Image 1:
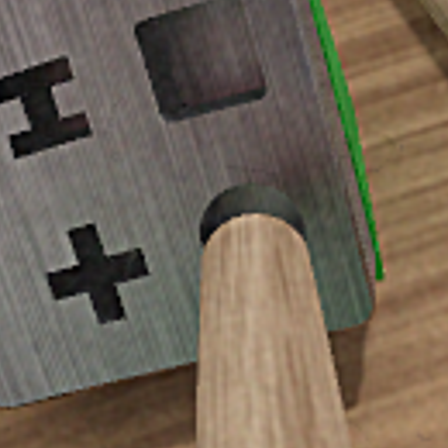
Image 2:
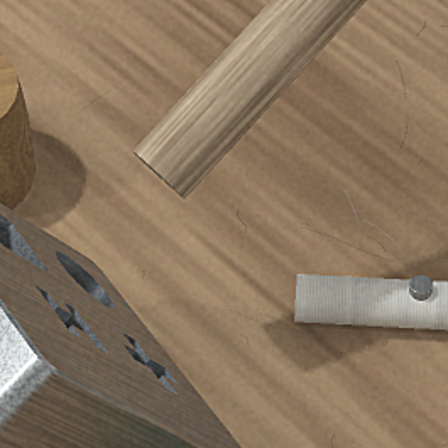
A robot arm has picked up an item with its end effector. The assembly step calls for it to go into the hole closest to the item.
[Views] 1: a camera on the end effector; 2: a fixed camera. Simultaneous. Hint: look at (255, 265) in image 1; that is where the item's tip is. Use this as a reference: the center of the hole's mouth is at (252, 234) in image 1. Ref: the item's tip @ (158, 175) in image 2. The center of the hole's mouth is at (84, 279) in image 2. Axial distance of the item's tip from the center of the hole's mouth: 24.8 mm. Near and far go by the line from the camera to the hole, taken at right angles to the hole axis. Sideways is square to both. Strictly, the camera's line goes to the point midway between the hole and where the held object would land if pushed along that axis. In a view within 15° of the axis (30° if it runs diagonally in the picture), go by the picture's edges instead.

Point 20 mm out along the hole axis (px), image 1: (236, 272)
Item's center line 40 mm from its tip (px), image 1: (269, 412)
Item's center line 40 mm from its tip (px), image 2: (298, 22)
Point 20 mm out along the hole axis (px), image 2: (155, 207)
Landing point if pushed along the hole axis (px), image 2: (71, 265)
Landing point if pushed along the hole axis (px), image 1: (272, 218)

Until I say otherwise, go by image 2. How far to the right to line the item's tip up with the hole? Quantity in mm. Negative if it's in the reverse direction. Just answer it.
3.9

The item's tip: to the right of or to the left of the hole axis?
Left

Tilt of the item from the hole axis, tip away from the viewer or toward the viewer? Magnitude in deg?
Toward, 8.3°

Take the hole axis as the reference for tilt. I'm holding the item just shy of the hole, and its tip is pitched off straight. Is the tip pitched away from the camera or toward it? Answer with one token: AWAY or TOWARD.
TOWARD

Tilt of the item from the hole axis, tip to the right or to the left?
Right

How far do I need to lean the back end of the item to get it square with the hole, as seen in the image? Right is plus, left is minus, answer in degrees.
1.8°

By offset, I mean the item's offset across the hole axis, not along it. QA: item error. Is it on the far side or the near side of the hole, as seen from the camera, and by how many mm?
Far side, 0.9 mm

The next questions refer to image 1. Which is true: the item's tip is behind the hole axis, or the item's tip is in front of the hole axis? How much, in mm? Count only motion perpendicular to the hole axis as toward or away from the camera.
In front, 3.5 mm

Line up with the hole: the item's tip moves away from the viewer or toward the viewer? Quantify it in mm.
Away, 3.5 mm
